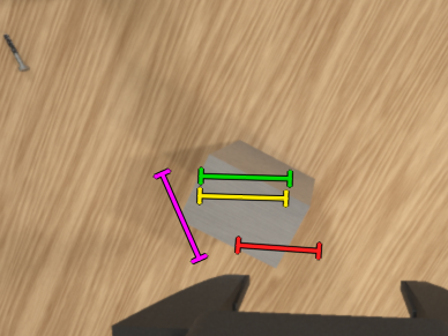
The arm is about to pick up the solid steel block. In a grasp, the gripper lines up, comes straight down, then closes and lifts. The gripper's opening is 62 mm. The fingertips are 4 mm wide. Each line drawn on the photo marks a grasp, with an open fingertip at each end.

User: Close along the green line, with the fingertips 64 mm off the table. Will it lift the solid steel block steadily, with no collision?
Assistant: No
